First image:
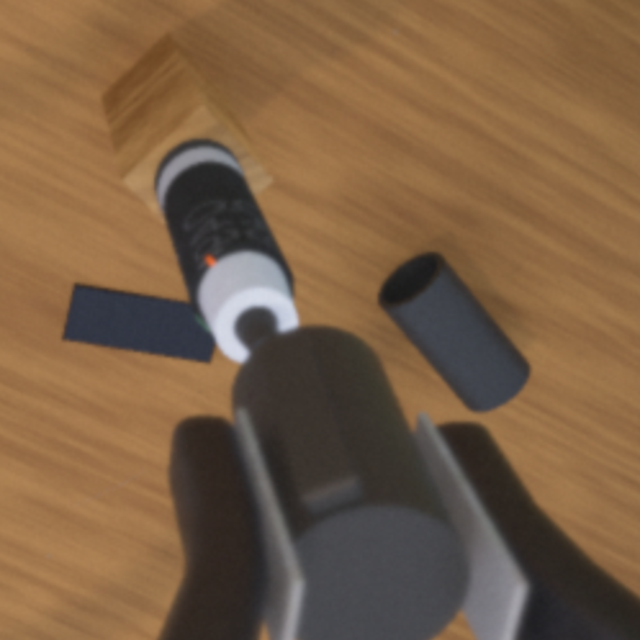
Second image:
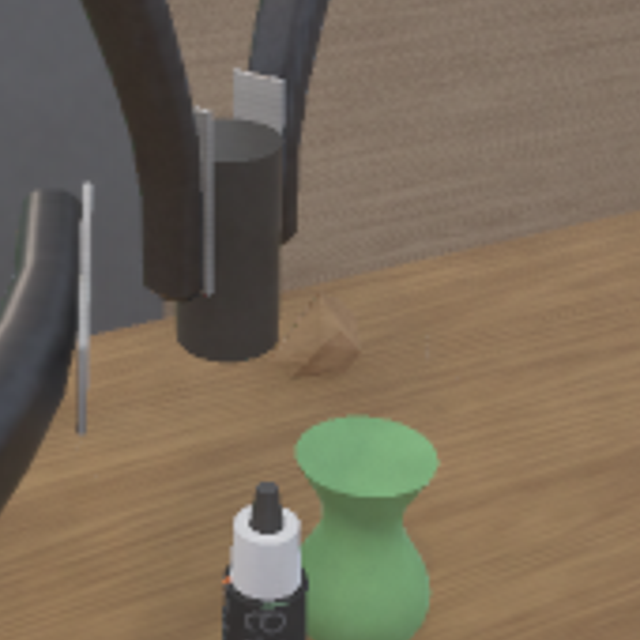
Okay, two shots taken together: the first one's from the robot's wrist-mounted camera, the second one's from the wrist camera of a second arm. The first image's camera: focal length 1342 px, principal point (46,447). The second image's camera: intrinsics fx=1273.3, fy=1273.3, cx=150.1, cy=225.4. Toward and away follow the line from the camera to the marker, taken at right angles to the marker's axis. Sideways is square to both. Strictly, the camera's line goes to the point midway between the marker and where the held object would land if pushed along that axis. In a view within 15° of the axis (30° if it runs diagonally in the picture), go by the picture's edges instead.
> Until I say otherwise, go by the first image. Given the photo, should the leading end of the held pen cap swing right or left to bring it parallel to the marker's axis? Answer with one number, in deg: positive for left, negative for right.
3
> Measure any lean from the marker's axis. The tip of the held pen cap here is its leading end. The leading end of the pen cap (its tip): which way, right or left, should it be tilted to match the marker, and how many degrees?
Left, 3°
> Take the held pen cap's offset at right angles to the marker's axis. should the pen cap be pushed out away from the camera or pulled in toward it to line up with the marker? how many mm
pushed out away from the camera, 8 mm
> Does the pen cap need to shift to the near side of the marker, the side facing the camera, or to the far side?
far
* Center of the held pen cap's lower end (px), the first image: (308,393)
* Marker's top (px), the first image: (265,350)
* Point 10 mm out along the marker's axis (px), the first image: (278,382)
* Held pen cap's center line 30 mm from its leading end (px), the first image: (354,535)
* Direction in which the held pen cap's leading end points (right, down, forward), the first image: [0.01, -0.51, 0.86]
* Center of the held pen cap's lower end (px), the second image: (227,335)
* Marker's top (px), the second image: (267,487)
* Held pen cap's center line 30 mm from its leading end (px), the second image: (227,186)
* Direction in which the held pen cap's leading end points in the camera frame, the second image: [0.03, 0.89, 0.45]
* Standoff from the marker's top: 30 mm
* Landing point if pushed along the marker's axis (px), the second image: (226,473)
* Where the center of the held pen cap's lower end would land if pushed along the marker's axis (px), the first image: (265,295)
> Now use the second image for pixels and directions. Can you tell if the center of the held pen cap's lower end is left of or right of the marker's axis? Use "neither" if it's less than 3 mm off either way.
Left
